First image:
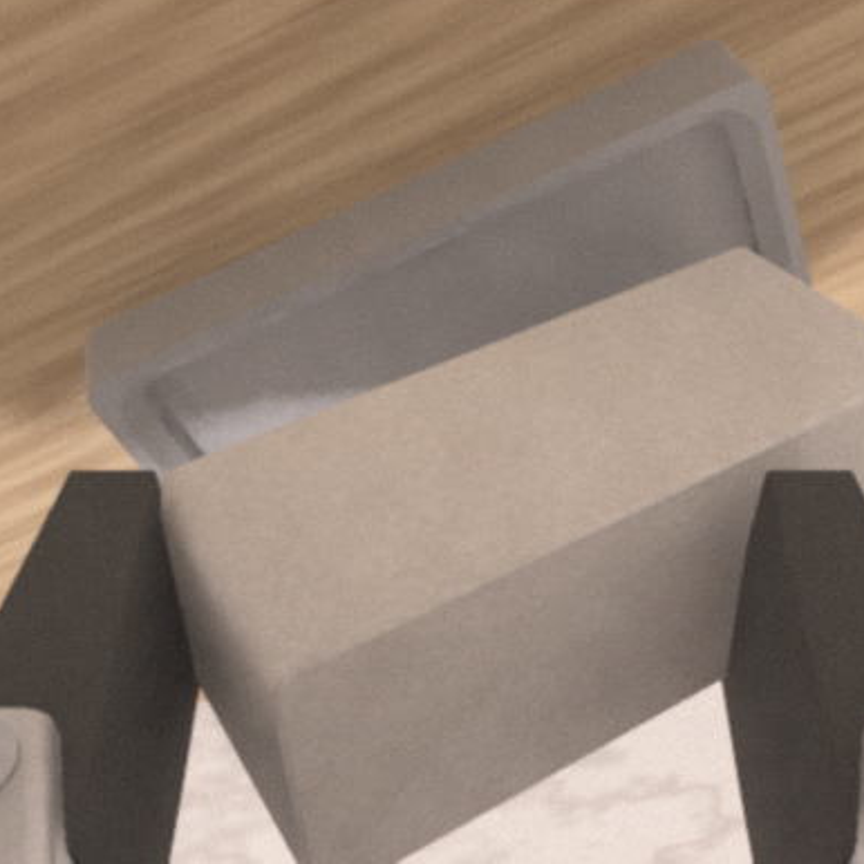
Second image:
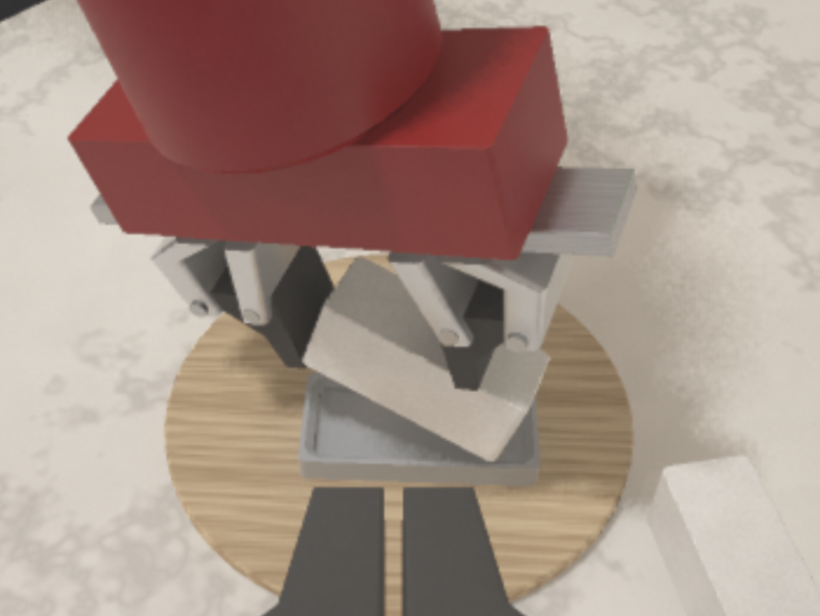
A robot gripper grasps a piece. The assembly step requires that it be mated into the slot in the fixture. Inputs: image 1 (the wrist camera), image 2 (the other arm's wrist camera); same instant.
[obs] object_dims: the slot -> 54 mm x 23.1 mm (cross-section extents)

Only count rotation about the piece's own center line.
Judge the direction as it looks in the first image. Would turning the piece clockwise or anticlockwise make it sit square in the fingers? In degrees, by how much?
clockwise, 3.7°
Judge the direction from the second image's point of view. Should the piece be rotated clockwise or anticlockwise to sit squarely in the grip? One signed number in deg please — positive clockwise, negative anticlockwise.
3.7
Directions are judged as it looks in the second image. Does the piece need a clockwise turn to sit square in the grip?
yes
